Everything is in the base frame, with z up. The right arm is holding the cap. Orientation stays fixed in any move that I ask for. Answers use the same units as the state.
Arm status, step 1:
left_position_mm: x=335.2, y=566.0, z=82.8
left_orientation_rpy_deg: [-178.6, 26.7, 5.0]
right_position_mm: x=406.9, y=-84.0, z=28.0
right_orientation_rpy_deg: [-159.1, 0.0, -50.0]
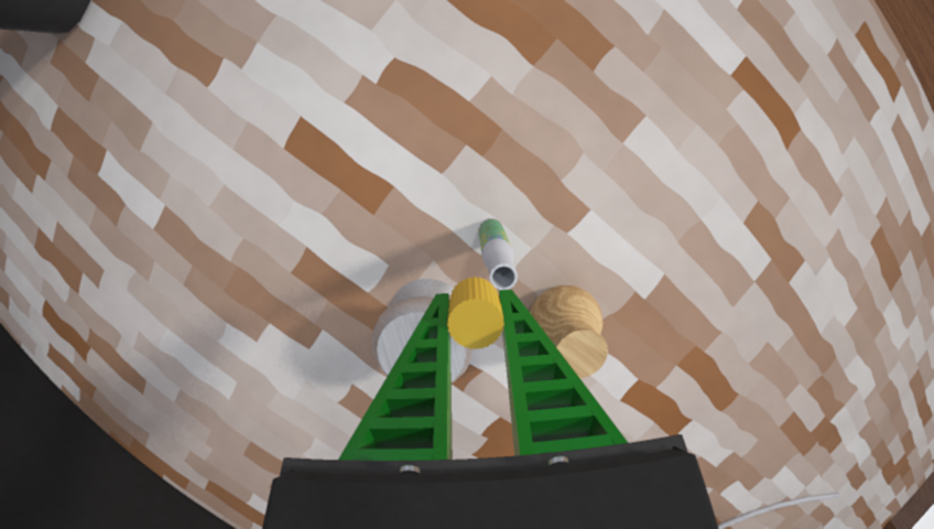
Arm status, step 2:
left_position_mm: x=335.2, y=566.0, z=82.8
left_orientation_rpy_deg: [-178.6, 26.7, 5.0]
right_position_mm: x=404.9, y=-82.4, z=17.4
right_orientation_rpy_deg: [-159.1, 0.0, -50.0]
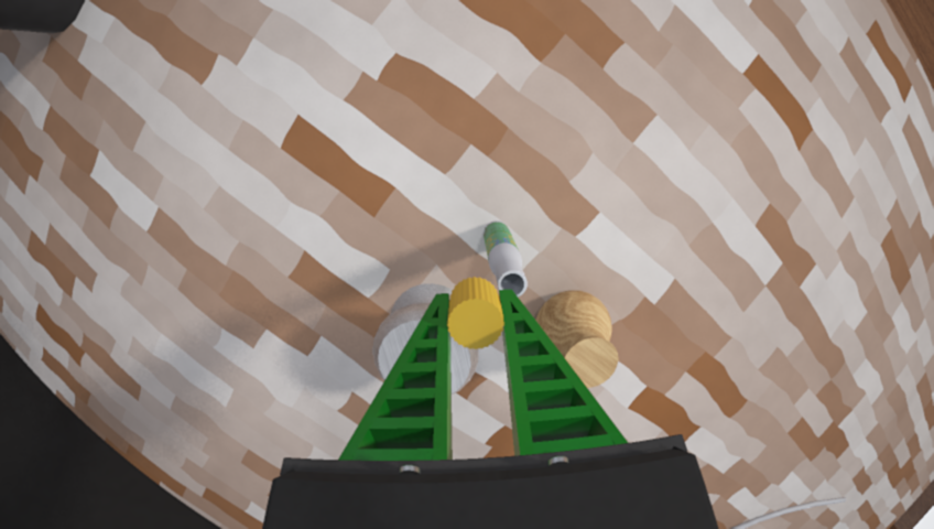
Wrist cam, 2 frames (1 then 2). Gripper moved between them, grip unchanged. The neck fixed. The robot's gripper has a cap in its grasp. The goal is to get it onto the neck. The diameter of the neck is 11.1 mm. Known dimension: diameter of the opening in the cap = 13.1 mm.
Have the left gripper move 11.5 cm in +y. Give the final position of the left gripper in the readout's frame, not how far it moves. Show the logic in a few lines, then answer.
Now at x=335.2, y=566.0, z=82.8
Move by x=0.0, y=115.0, z=0.0
x: 335.2 + 0.0 = 335.2
y: 566.0 + 115.0 = 681.0
z: 82.8 + 0.0 = 82.8
Final answer: x=335.2, y=681.0, z=82.8
